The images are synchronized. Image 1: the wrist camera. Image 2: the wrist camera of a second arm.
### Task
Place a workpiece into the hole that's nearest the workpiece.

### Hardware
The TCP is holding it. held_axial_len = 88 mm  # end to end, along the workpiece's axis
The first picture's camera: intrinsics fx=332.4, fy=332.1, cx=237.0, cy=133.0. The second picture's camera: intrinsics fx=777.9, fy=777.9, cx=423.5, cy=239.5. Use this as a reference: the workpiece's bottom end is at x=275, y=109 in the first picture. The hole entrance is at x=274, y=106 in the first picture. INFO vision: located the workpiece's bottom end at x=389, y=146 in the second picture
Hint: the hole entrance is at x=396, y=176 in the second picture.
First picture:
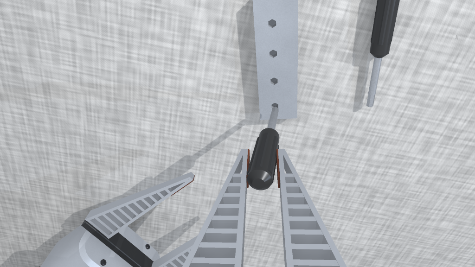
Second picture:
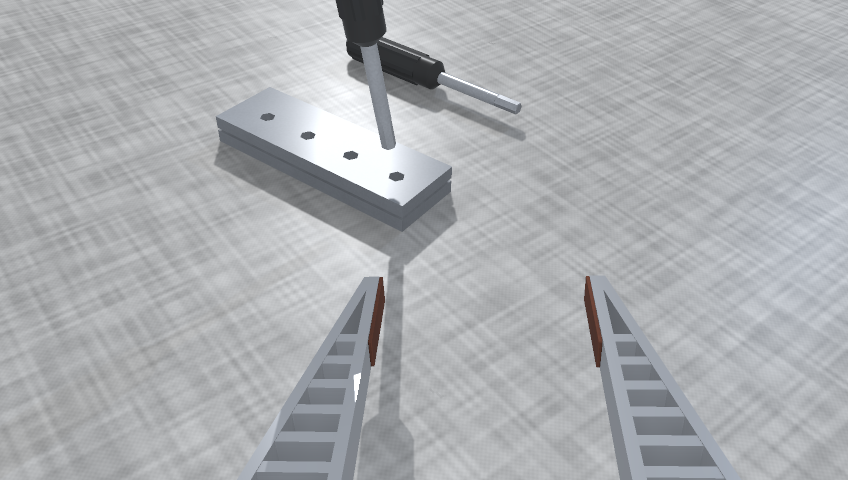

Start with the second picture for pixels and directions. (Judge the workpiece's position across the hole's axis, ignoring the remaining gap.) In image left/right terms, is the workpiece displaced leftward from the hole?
Yes
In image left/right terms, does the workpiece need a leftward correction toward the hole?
No
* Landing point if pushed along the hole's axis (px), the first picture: x=274, y=102
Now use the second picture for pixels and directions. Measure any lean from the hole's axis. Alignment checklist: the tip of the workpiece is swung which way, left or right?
right
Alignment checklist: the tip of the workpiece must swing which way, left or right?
left
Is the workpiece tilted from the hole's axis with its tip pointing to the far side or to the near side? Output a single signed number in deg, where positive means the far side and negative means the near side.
2
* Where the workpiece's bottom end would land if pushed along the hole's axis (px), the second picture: x=389, y=173
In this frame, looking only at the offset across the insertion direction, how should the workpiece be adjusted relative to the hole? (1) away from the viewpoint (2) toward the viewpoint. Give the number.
2
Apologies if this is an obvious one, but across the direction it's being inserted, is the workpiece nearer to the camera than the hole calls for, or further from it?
further
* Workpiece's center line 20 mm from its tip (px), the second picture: x=378, y=94
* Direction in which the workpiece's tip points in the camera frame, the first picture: [0.19, -0.46, 0.87]
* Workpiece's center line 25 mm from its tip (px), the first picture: x=271, y=125
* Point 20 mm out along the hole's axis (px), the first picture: x=275, y=120
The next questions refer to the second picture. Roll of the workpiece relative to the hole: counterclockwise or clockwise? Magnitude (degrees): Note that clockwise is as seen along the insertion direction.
2 degrees clockwise
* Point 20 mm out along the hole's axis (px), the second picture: x=396, y=125
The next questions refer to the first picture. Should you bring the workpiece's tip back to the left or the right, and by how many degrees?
The left, 7°
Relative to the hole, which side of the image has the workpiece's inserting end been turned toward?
Right
